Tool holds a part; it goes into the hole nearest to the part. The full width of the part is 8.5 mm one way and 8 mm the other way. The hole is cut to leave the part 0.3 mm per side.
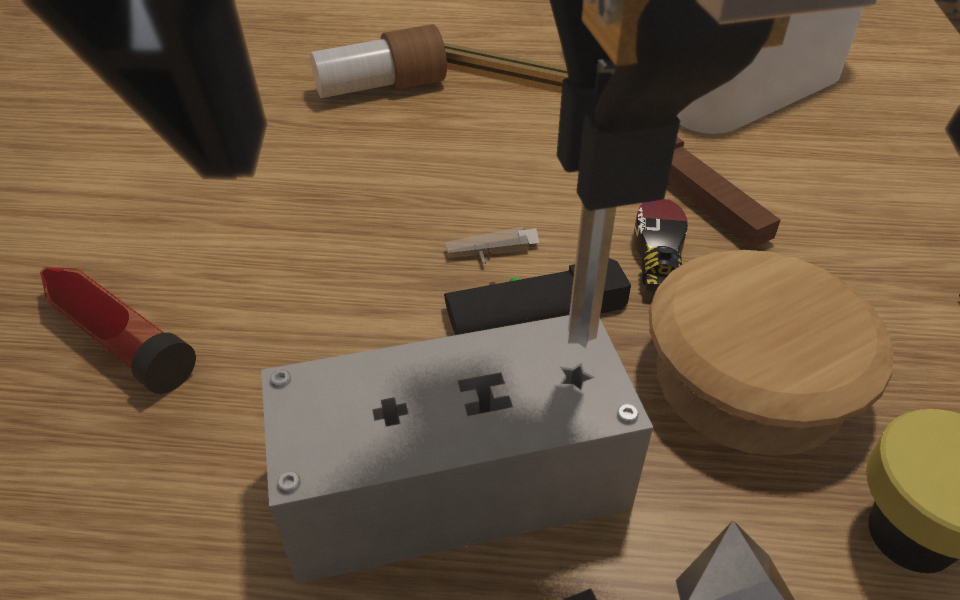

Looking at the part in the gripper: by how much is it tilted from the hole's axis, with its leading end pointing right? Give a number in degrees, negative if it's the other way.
0

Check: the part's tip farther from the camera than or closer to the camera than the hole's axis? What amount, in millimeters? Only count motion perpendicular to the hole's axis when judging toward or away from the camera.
0 mm

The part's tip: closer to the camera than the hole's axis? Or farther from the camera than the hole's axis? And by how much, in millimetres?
0 mm
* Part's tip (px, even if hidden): (580, 338)
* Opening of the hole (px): (575, 376)
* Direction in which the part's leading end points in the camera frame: [0.00, 0.71, 0.70]
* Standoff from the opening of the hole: 16 mm
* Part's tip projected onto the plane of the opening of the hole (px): (575, 376)
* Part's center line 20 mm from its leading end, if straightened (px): (587, 286)
